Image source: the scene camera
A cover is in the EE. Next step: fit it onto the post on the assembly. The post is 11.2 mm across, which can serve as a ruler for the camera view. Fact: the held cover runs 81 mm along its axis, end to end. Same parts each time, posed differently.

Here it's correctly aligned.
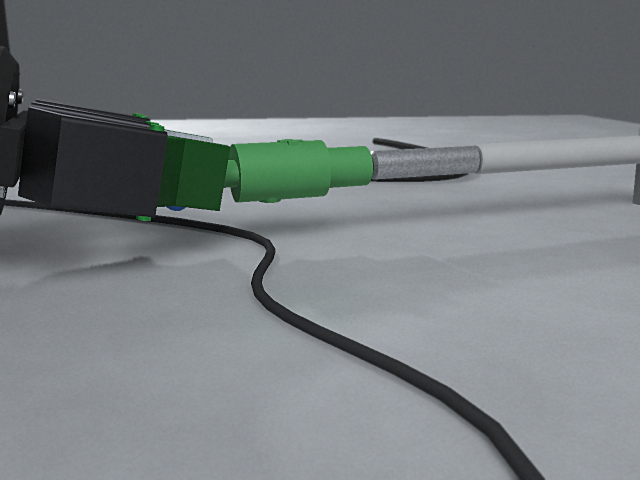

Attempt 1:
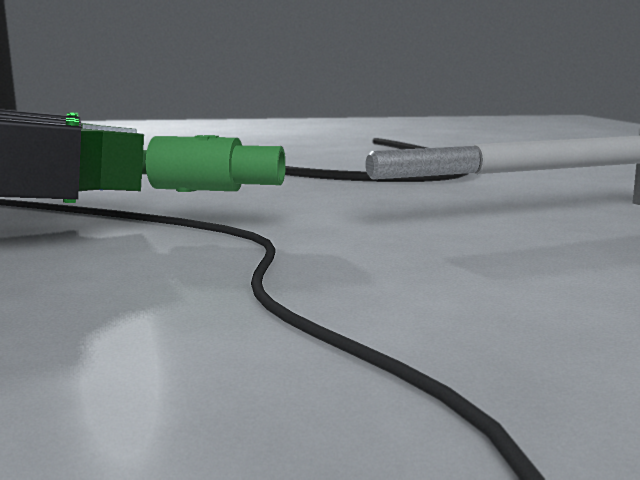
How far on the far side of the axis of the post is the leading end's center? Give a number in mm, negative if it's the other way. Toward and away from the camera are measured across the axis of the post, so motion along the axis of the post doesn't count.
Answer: 13.3
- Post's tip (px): (369, 165)
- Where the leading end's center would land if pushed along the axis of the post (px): (356, 161)

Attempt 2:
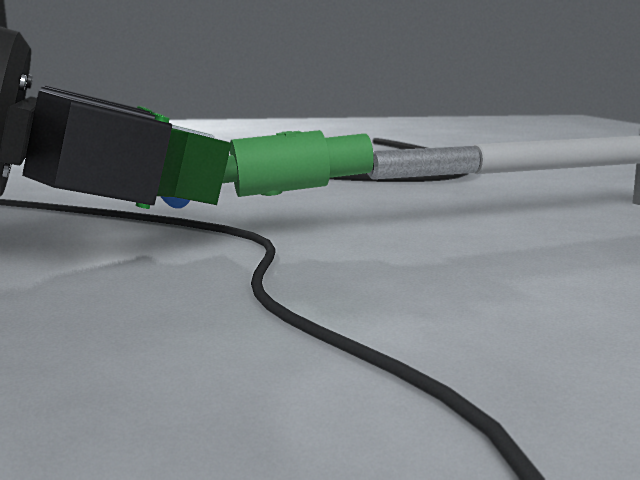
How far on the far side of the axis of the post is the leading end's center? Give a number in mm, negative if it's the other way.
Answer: -0.8
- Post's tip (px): (369, 165)
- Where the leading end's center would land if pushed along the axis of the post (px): (369, 152)

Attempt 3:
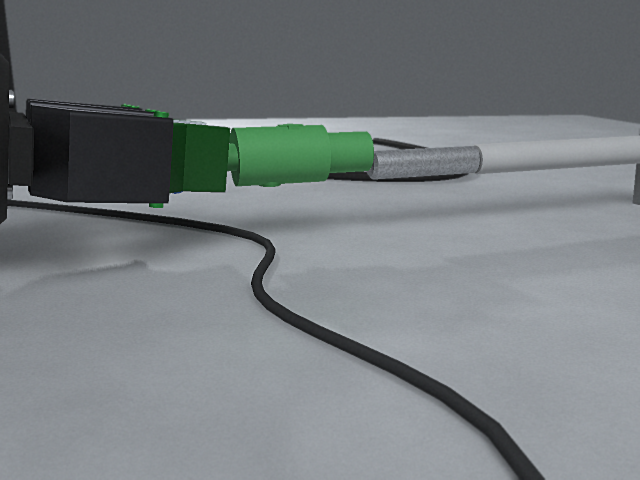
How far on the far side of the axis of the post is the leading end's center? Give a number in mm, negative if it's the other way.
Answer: -1.0
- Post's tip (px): (369, 165)
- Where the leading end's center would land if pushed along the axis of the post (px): (369, 151)

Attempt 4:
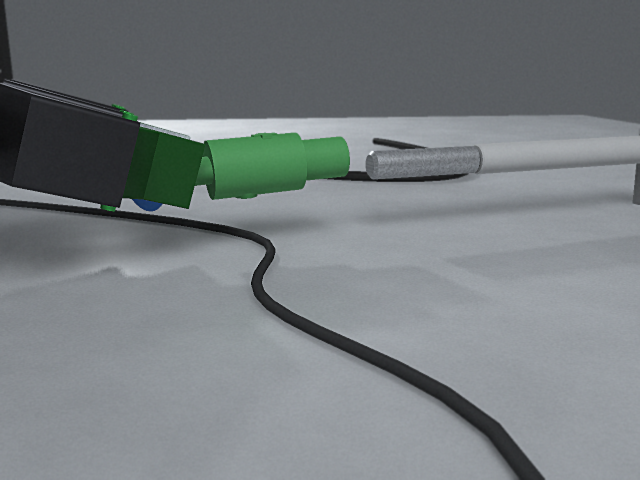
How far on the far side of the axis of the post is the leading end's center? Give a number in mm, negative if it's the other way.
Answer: -0.5
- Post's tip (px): (369, 165)
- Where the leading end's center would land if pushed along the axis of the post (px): (369, 154)
